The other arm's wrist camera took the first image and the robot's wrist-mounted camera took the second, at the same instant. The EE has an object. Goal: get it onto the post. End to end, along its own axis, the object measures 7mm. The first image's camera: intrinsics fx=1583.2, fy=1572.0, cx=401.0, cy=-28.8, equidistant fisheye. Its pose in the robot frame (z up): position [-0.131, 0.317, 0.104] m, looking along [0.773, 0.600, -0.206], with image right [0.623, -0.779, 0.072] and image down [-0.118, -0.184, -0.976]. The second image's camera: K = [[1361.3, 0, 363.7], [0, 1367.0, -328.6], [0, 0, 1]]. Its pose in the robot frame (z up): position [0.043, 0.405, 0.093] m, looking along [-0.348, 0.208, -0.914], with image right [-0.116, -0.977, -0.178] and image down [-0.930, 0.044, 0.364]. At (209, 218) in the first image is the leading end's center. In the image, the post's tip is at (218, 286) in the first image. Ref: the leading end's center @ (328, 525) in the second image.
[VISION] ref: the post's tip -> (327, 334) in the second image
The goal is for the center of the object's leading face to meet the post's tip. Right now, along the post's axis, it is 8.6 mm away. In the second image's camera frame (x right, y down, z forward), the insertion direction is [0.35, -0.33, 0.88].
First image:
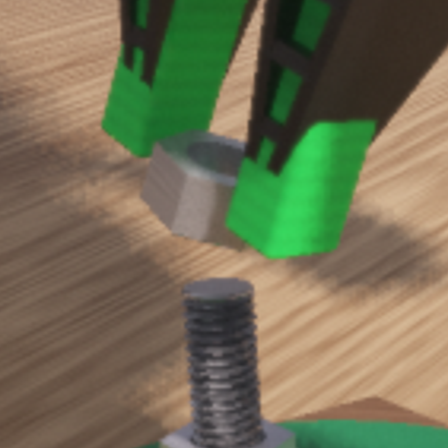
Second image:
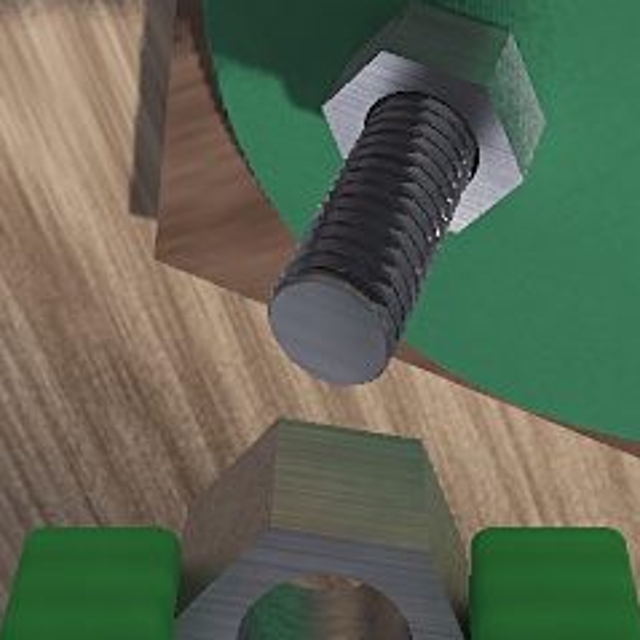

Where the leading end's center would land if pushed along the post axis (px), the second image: (382, 394)
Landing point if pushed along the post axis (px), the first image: (214, 298)
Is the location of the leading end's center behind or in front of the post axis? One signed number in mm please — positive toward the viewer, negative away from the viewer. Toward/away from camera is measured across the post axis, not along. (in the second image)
-2.0
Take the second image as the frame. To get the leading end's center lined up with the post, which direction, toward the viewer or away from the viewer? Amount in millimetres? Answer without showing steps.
2.0 mm toward
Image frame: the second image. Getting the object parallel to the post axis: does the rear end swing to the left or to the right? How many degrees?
17° left
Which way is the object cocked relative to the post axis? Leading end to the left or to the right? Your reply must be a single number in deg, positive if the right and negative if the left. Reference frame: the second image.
-17
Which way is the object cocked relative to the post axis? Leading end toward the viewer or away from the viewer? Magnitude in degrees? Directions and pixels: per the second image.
13° away
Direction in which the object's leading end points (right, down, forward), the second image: [0.00, -0.24, 0.97]
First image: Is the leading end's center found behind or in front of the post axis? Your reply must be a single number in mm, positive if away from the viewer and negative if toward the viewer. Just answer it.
-4.7
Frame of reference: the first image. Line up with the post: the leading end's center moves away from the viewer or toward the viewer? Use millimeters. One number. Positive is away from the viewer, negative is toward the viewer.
+4.7
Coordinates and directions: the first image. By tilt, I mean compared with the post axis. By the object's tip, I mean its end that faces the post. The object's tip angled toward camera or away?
away
